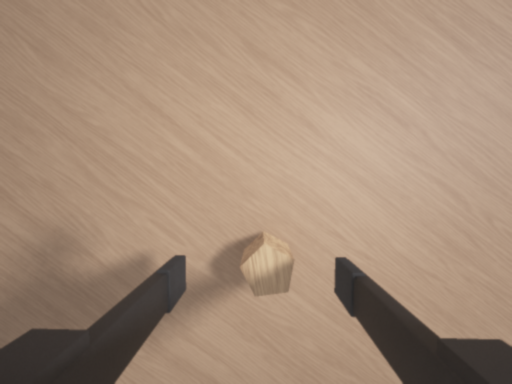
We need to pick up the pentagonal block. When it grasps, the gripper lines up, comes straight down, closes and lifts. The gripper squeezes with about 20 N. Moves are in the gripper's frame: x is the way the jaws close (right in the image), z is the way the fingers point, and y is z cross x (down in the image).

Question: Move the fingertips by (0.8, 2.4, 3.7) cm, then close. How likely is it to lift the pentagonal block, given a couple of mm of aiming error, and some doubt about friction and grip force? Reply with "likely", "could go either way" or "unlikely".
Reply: likely

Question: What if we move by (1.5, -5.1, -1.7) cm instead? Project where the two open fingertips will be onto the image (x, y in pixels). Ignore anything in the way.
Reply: (197, 205) and (373, 207)

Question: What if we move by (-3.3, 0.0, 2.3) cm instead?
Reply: (160, 258) and (283, 259)

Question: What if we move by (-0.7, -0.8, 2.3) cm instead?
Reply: (189, 250) and (315, 252)

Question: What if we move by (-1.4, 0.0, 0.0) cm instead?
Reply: (166, 272) and (314, 274)

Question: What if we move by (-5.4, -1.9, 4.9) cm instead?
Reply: (152, 228) and (258, 229)

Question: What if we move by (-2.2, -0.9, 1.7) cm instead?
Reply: (168, 251) and (298, 253)

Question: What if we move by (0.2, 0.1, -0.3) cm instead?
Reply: (187, 276) and (339, 278)
